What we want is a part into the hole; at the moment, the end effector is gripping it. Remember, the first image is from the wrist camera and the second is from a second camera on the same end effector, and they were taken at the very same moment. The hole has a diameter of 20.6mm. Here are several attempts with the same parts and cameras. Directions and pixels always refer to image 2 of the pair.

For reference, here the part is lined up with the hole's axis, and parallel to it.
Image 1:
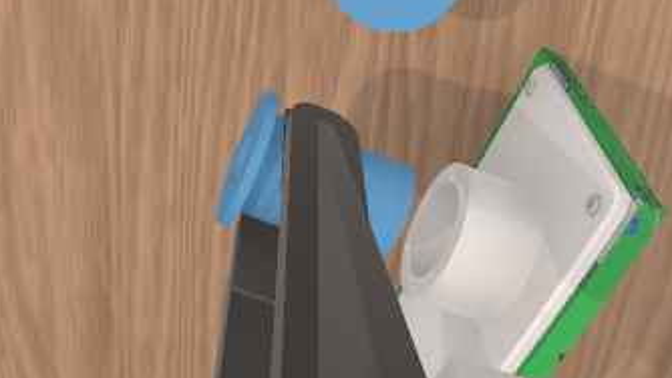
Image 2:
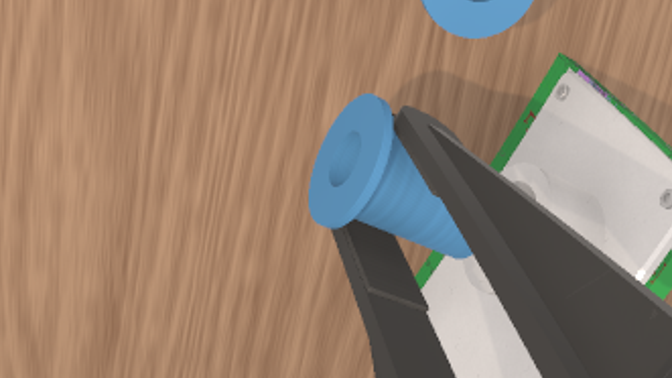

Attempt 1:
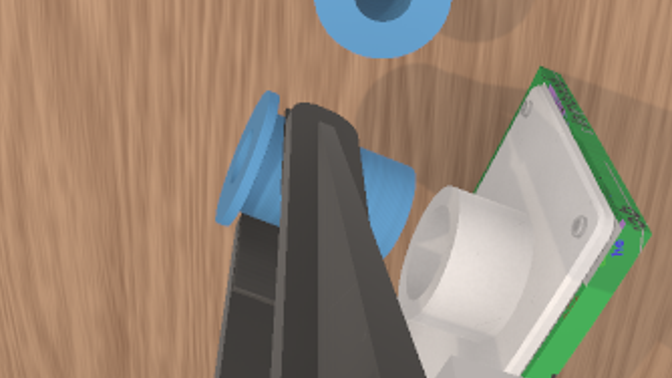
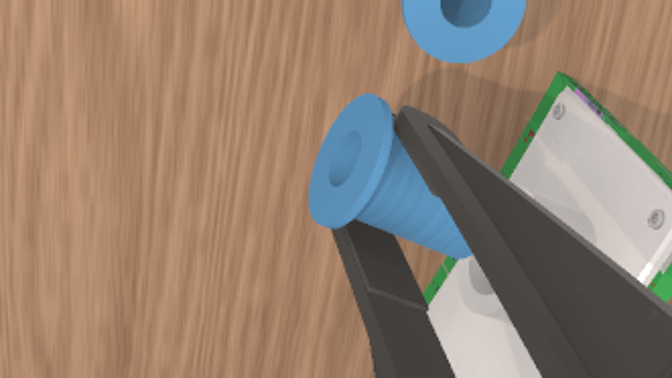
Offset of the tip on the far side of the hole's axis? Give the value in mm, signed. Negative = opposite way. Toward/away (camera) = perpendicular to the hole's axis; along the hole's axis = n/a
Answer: -2
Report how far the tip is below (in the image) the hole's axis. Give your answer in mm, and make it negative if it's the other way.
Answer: -5
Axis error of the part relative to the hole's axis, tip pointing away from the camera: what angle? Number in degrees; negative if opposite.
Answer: 3.0
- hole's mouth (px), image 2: x=496, y=248
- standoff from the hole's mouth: 10 mm

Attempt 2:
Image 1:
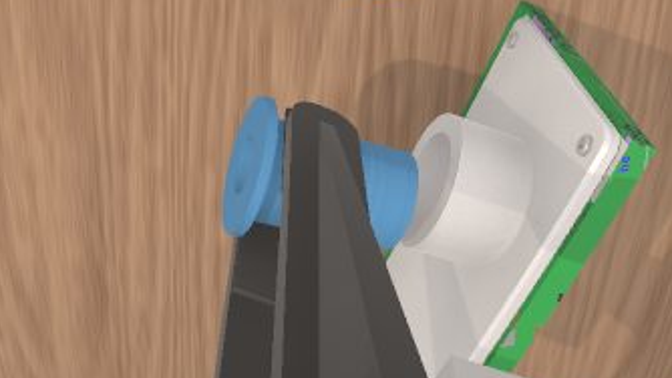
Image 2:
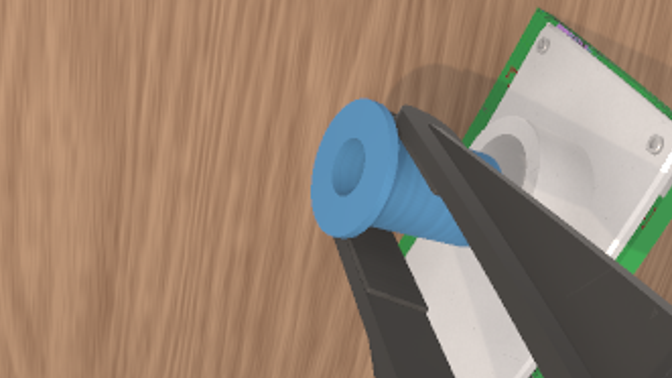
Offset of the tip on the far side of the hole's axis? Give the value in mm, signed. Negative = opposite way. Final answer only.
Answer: -3
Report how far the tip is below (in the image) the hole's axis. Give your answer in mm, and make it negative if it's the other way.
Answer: 6
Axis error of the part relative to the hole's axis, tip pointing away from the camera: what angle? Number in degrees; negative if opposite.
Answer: 4.0
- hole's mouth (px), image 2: x=494, y=179
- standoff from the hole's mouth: 6 mm

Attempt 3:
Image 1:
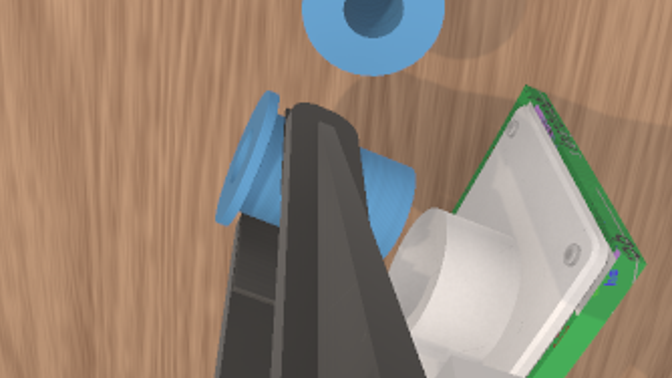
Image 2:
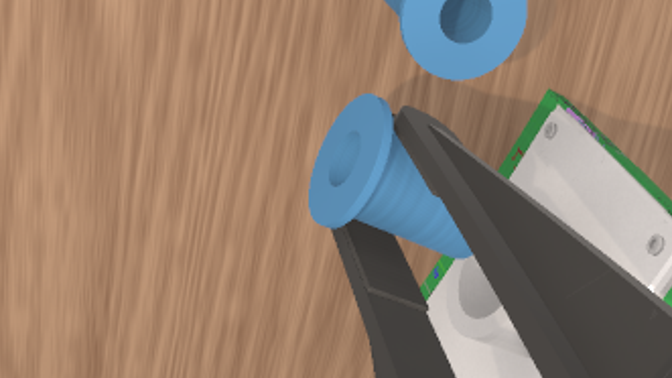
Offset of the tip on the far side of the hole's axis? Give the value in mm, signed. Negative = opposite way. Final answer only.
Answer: 3
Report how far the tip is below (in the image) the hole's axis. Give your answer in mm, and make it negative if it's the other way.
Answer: -10
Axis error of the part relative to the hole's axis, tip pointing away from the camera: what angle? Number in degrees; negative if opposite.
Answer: 0.0
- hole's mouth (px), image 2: x=488, y=271
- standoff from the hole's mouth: 8 mm
